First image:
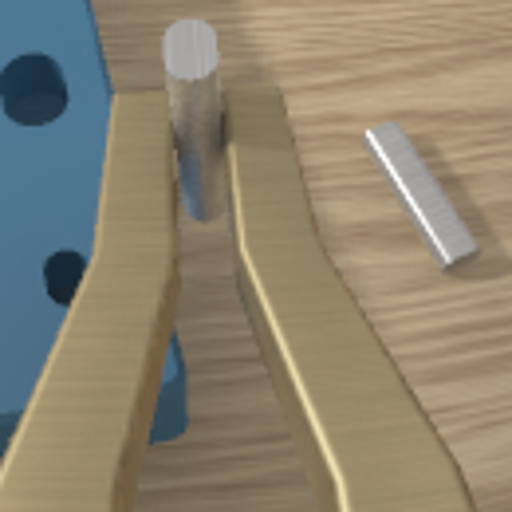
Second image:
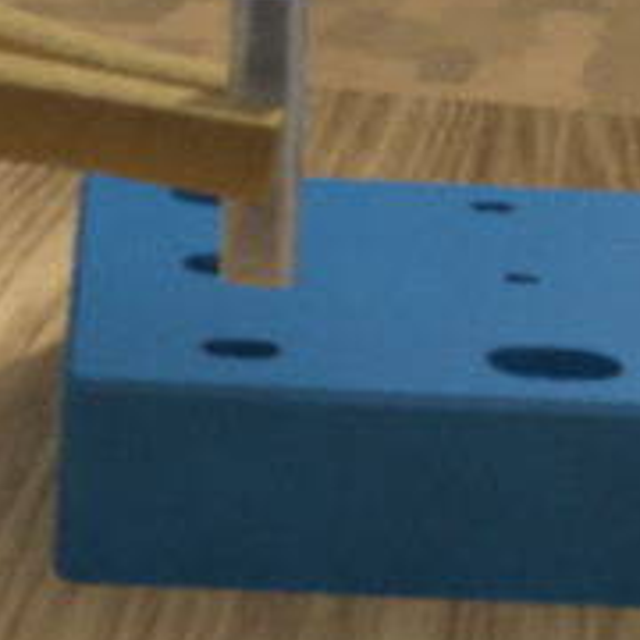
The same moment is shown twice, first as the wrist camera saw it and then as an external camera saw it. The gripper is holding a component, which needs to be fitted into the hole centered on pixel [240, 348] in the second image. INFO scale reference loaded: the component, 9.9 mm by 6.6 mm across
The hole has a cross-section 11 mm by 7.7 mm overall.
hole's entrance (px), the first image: (67, 277)
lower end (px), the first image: (204, 194)
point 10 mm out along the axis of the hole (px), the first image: (60, 250)
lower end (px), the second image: (258, 280)
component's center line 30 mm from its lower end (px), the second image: (269, 42)
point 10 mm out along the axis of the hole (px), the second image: (245, 278)
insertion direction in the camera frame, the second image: [-0.05, 0.95, 0.30]
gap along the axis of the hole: 17.5 mm
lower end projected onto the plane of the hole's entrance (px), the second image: (250, 411)
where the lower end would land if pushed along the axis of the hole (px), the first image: (204, 247)

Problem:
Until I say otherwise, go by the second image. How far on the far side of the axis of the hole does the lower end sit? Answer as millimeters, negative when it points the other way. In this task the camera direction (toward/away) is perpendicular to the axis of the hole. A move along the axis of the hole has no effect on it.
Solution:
-23.6

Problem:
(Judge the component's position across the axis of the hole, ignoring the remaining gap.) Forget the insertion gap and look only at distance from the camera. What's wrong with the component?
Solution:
Too close to the camera.

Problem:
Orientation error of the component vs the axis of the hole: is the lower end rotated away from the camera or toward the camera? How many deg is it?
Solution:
toward, 3°

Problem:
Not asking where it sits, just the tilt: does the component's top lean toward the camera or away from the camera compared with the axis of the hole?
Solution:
away

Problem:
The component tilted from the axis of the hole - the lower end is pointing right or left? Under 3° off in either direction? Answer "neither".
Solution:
neither
